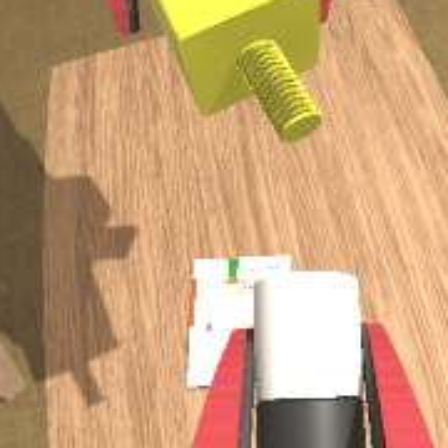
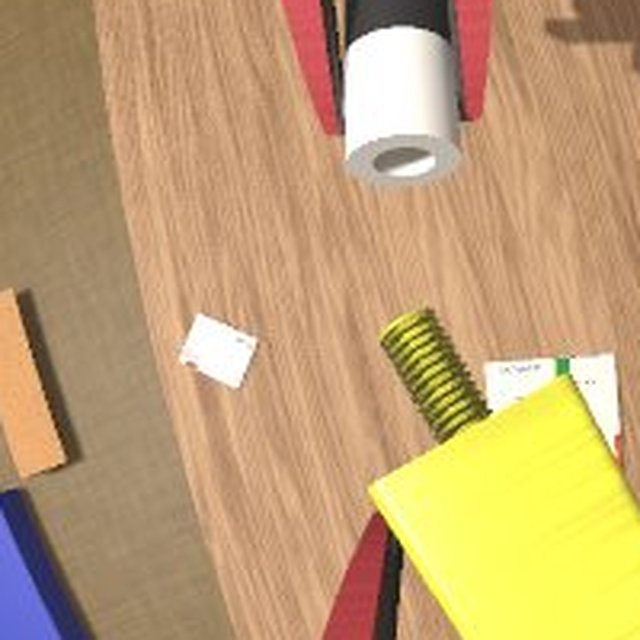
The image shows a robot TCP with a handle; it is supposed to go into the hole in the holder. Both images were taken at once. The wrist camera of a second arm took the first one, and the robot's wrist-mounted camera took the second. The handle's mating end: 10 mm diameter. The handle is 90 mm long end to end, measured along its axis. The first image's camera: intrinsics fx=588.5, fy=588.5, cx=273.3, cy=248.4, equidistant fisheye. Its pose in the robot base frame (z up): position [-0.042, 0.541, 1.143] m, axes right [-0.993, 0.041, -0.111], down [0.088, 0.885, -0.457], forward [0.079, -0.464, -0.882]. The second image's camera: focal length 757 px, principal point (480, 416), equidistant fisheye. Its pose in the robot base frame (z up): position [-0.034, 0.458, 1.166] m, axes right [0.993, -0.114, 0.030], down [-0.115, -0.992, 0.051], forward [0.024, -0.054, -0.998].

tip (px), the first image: (301, 128)
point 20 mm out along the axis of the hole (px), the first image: (301, 186)
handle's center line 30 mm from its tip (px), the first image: (237, 25)
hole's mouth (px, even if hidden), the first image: (305, 284)
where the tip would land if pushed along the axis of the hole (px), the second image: (395, 148)
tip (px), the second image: (405, 324)
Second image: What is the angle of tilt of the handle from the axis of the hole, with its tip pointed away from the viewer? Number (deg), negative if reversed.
3
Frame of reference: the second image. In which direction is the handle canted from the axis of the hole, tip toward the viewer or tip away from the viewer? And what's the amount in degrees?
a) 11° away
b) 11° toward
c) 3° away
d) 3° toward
c
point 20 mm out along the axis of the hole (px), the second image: (410, 271)
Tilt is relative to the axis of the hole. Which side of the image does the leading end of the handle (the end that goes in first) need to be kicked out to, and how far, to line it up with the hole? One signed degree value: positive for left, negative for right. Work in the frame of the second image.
-25°
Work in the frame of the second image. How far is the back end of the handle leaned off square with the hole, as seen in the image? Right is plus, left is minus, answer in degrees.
25°
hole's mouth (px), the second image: (404, 162)
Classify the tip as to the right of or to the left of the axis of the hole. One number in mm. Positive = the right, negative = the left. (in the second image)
-1
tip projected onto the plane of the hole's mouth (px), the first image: (309, 277)
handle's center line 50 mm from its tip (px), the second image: (574, 614)
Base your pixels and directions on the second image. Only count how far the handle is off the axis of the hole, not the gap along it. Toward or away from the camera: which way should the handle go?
Away from the camera
